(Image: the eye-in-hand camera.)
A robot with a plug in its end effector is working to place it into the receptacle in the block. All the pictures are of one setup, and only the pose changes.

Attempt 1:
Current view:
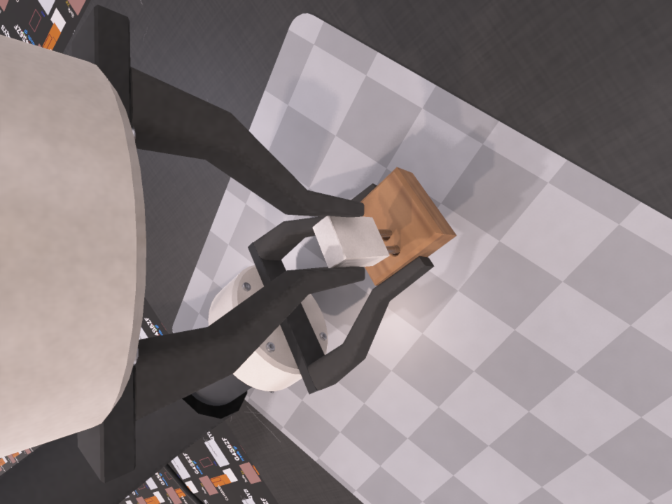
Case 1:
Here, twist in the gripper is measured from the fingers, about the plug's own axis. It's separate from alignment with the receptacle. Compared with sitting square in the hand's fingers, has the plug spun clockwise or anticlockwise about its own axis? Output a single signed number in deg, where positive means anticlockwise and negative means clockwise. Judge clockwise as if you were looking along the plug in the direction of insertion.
+27.9

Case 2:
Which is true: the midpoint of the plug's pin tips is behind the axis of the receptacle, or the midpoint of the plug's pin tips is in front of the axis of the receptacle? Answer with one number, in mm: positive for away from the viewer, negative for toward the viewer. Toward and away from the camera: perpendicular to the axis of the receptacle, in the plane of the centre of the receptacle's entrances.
-1.5

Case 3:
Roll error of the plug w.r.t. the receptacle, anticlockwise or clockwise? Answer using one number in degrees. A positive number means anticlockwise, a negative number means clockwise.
-7.6
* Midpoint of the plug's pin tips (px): [393, 241]

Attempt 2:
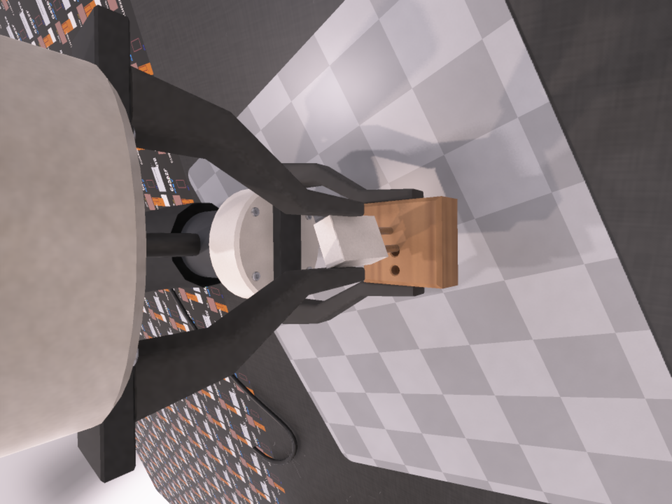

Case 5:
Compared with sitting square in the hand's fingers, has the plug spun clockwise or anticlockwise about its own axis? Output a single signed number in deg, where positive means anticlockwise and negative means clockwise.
+21.4

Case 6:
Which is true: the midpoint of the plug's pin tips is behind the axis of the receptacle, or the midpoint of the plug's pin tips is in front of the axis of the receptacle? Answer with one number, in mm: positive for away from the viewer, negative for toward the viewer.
+0.1

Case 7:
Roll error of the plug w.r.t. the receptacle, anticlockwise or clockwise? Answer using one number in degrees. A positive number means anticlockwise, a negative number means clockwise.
+21.4
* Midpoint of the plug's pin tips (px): [393, 239]

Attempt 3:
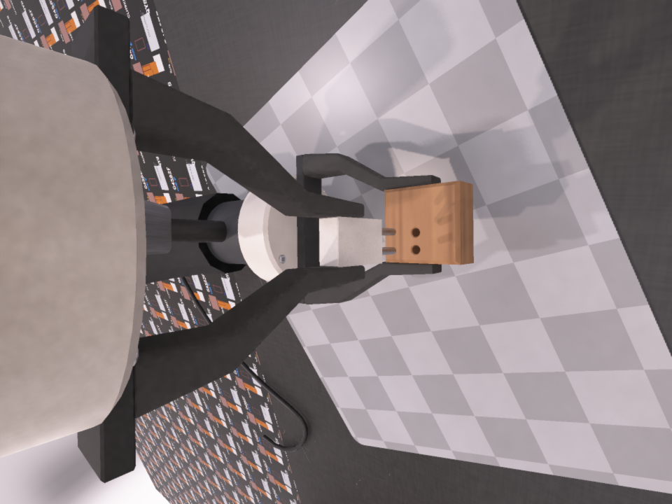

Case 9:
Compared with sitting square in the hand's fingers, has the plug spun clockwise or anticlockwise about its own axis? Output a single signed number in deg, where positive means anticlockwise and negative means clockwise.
0.0

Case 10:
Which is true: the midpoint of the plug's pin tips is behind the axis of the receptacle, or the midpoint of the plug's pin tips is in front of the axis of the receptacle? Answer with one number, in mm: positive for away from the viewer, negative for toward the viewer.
0.0

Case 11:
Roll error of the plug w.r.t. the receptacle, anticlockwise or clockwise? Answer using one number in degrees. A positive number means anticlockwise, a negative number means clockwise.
0.0
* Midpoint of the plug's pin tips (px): [393, 241]

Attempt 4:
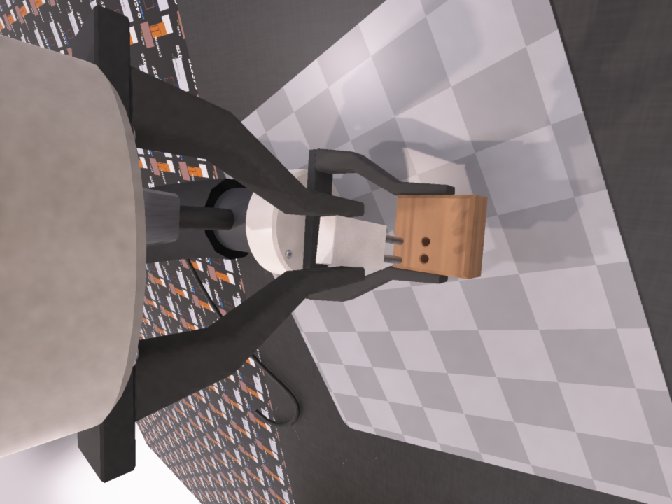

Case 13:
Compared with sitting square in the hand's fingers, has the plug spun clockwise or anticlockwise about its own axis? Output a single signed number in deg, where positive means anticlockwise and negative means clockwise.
-1.5

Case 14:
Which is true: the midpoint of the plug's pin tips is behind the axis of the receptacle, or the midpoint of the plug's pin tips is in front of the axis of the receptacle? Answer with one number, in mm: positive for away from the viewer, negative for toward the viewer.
-0.4

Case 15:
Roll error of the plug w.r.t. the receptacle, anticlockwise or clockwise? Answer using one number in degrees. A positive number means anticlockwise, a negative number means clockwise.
+3.5
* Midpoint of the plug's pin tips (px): [399, 250]

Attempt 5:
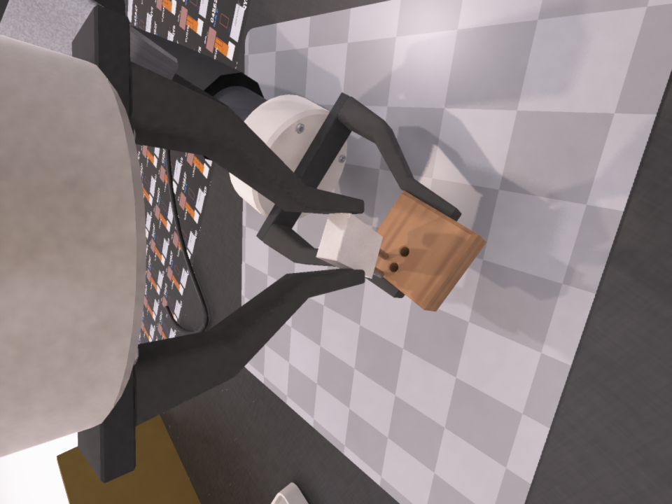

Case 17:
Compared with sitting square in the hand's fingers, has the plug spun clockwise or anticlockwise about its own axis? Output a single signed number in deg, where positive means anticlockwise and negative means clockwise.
-7.6

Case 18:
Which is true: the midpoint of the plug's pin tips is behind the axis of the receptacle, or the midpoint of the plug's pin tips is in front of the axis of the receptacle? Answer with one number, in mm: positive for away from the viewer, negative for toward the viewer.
+5.3

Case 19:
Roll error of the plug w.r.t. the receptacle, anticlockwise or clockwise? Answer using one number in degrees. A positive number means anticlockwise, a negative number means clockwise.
+25.4
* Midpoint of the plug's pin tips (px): [383, 265]

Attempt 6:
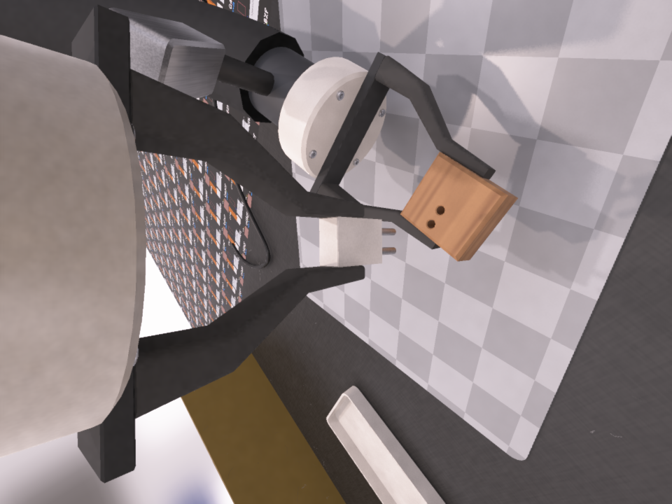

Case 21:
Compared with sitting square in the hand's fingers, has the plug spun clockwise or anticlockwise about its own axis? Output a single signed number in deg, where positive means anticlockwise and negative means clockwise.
0.0

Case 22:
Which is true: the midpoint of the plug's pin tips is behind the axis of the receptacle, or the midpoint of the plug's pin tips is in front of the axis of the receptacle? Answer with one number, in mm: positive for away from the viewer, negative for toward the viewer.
+3.8

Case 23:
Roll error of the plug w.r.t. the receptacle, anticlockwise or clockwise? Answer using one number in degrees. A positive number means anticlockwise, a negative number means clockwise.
+37.9
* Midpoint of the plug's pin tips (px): [393, 241]
